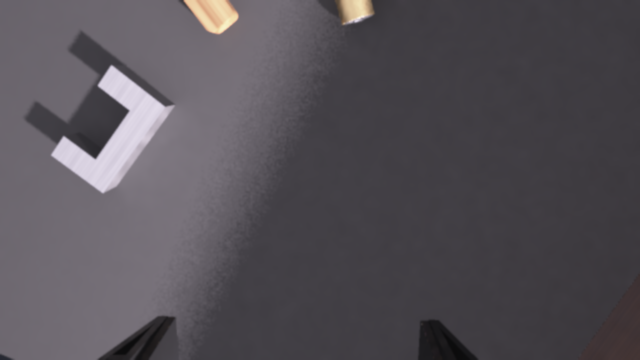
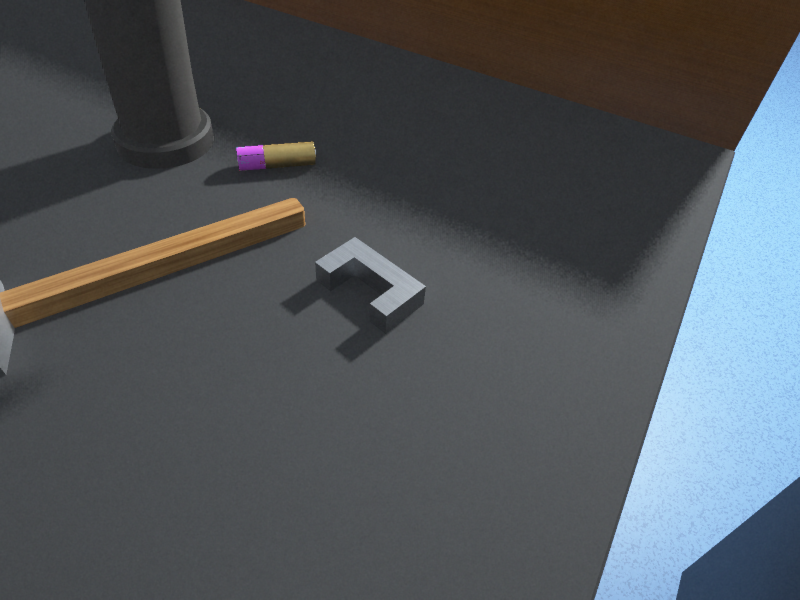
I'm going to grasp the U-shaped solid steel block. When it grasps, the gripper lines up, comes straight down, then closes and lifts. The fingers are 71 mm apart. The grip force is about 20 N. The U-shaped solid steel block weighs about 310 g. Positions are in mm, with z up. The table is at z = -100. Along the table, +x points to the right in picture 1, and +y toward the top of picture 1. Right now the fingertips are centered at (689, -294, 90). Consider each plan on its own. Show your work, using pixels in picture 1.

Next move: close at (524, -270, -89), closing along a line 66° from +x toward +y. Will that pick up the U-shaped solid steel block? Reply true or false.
Open fingertips: (61, 197) and (89, 102)
Their height above the table: 11 mm
Way in: clear.
The fingers overlap it by 9 mm from their tips.
Width at the pads: 20 mm
Once gripped, the pads press on it head-on.
Weight: about 310 g
Center of mass: (119, 133), 34 mm horizontally from the middle of where it's gripped
The pads can hold that.
Answer: true

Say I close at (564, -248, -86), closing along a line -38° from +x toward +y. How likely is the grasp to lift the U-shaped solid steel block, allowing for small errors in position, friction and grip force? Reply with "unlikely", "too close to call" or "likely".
Open fingertips: (81, 85) and (172, 152)
Their height above the table: 14 mm
Way in: clear.
The fingers overlap it by 6 mm from their tips.
Width at the pads: 32 mm
Once gripped, the pads press on it head-on.
Weight: about 310 g
Center of mass: (119, 133), 16 mm horizontally from the middle of where it's gripped
The pads can hold that.
Answer: likely
